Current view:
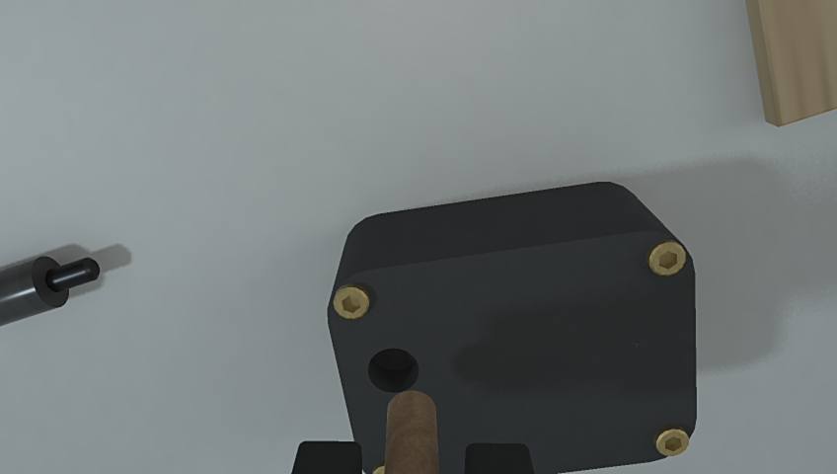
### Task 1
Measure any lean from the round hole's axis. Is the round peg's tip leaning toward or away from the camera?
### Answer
It's leaning toward the camera.
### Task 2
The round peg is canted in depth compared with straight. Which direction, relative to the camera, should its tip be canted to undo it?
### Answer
Away from the camera
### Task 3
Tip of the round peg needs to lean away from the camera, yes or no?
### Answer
Yes
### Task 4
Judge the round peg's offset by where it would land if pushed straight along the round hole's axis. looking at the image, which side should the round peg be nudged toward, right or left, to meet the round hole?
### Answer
left
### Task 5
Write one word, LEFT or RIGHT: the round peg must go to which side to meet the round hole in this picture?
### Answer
LEFT
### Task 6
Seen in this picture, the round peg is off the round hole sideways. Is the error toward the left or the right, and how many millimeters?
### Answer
Toward the right, 3.7 mm
